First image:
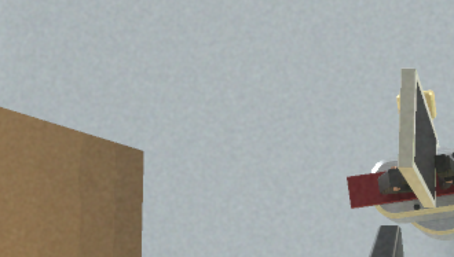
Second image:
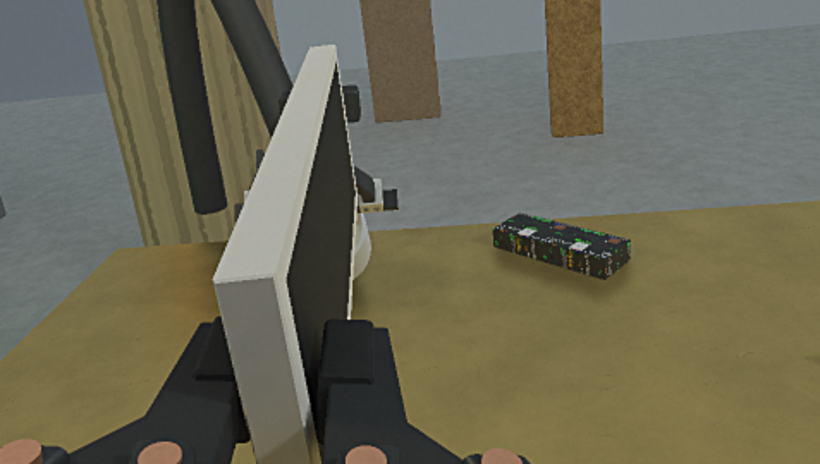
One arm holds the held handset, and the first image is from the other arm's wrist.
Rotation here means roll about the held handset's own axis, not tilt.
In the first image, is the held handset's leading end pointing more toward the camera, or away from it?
Toward
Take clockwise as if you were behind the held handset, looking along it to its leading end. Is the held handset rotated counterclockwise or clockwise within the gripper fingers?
Counterclockwise
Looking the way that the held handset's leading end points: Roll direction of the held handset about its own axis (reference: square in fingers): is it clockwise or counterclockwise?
Counterclockwise
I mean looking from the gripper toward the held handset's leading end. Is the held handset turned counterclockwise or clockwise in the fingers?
Counterclockwise
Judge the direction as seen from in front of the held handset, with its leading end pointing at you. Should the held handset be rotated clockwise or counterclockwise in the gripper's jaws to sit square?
Counterclockwise
